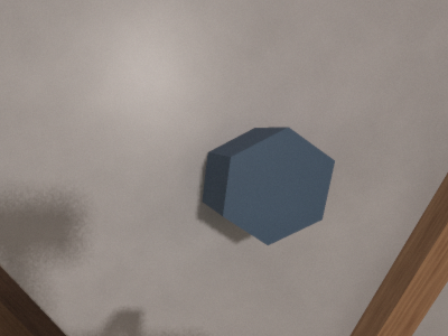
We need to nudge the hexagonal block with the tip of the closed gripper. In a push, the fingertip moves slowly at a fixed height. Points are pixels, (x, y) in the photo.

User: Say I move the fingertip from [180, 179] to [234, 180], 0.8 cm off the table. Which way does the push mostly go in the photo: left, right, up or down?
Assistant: right

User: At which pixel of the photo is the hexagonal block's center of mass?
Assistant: [261, 183]

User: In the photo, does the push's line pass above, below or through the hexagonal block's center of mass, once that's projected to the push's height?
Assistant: Through it

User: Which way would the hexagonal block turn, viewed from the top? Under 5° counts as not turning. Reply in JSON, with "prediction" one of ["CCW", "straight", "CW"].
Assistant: {"prediction": "straight"}
